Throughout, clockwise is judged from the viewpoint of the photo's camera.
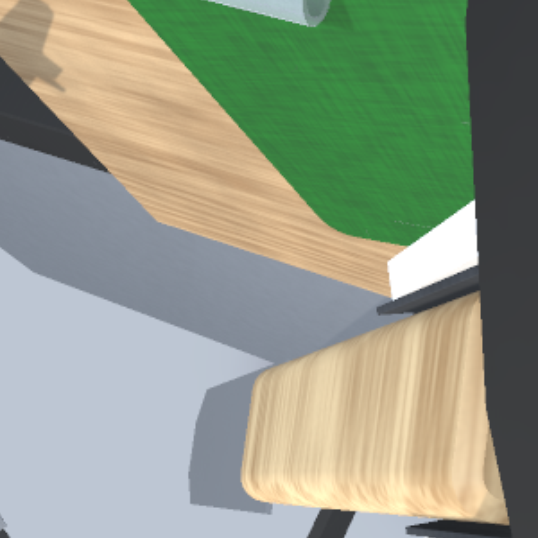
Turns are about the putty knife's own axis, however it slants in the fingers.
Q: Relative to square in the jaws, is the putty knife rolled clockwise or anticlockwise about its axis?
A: clockwise
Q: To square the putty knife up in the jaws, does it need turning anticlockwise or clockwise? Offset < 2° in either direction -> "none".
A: anticlockwise
